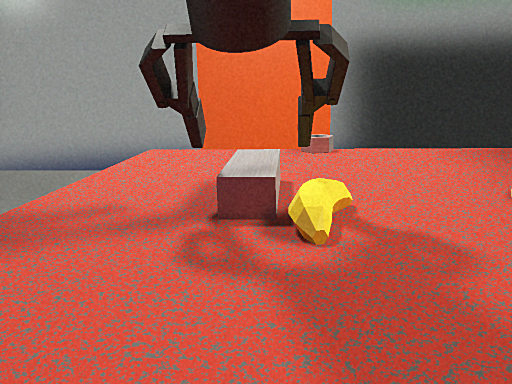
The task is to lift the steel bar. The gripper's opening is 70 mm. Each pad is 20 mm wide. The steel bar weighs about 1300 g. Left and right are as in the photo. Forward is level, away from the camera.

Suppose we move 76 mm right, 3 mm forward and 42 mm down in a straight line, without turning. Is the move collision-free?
No.
